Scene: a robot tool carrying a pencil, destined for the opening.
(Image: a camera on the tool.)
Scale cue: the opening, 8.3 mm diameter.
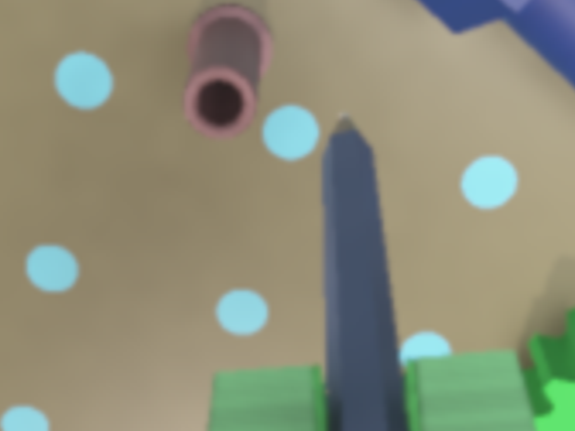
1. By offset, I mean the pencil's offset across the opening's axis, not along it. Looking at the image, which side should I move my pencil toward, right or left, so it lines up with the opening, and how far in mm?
Left, 21 mm
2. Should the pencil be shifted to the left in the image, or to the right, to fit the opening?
It should be shifted to the left.
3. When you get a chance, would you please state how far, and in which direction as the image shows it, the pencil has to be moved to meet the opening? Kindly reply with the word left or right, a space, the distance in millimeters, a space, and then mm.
left 21 mm
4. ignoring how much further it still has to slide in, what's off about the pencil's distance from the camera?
it's too close
